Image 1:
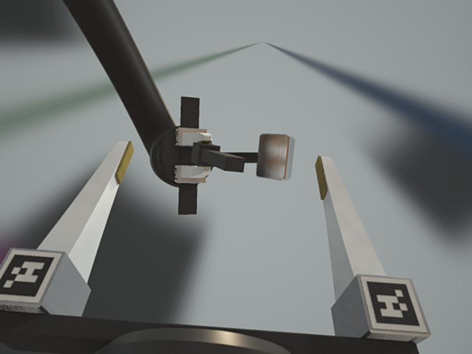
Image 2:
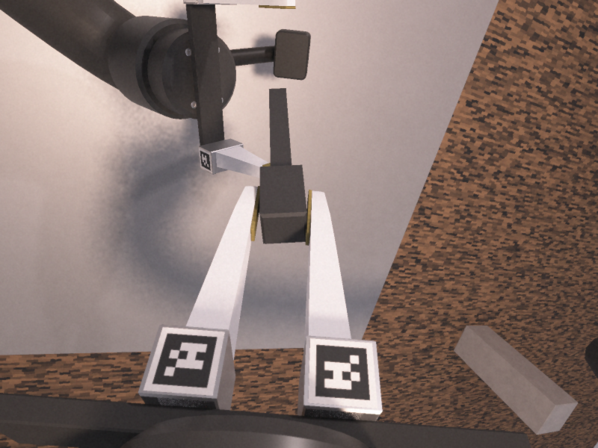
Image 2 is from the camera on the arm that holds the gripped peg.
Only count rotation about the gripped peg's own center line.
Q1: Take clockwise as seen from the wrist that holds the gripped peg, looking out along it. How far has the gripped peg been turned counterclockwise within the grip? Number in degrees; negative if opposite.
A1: 4
